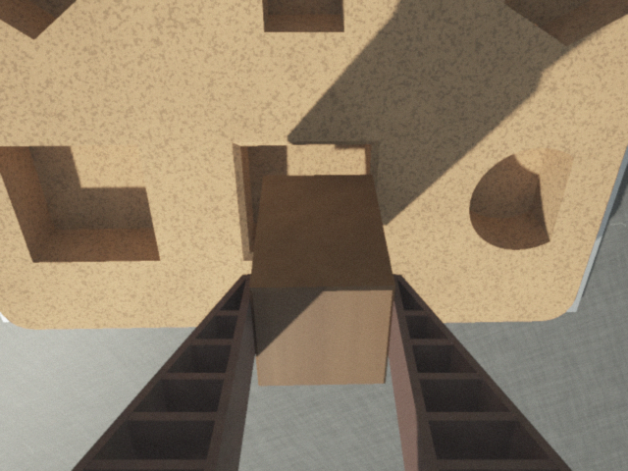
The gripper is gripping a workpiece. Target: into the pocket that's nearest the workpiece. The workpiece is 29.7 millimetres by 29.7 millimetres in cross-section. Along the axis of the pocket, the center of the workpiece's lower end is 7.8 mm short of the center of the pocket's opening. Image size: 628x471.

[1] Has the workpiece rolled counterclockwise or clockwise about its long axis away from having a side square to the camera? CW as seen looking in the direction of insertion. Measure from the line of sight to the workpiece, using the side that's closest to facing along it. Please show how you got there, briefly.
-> Across its leading end, its midline runs from (268, 219) to (367, 218)
Square to the camera, that would run from (269, 220) to (367, 217)
So it's rolled about 2° clockwise
So: Clockwise
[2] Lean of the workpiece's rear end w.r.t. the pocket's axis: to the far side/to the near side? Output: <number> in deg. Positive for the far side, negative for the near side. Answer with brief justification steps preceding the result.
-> If it were straight, the workpiece would be seen about 33° from end-on
It's seen about 33° from end-on
Its rear end leans 33 - 33 = 0°
So: 0
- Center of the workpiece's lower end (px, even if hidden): (318, 219)
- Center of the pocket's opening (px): (306, 204)
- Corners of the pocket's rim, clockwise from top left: (239, 148), (372, 147), (366, 254), (249, 255)
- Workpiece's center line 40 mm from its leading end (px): (321, 314)
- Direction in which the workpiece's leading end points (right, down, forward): [-0.02, -0.57, 0.82]
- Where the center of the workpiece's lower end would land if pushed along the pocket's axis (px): (317, 205)
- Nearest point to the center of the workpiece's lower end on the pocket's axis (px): (307, 218)
